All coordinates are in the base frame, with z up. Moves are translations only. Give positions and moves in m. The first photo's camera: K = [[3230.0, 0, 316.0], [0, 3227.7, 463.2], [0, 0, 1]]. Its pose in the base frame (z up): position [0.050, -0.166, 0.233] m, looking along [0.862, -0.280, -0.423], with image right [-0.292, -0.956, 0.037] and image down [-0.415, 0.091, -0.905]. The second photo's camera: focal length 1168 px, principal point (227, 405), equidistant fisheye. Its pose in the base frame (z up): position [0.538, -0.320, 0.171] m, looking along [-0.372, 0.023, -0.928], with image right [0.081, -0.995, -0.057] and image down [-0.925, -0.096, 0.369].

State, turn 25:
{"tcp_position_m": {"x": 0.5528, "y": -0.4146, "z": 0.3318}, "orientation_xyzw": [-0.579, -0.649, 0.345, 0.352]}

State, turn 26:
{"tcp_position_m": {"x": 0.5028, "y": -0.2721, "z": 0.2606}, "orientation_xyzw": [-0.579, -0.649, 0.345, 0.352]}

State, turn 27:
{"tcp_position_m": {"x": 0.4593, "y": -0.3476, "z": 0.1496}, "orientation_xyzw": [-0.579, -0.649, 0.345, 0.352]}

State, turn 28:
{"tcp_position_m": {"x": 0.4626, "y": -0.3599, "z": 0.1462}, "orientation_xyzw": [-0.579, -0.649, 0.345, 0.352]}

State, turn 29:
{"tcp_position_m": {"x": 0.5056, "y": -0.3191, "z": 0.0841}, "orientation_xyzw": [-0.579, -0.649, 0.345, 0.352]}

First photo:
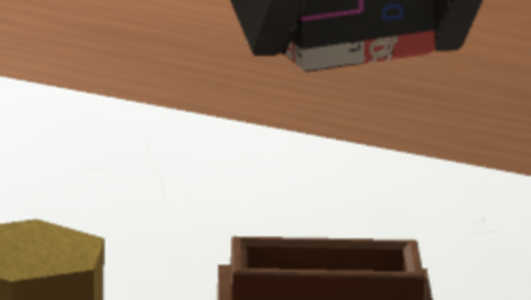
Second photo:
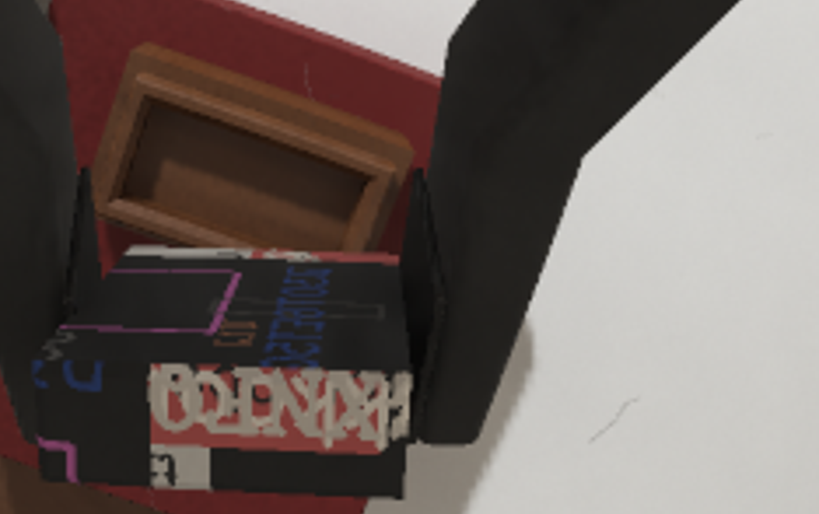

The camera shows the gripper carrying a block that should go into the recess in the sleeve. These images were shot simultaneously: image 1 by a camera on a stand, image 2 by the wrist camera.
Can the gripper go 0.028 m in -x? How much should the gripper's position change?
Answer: {"x": -0.0280, "y": 0.0000, "z": 0.0000}
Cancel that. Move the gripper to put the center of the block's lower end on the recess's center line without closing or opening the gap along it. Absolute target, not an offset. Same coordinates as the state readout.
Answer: {"x": 0.5075, "y": -0.3156, "z": 0.0841}
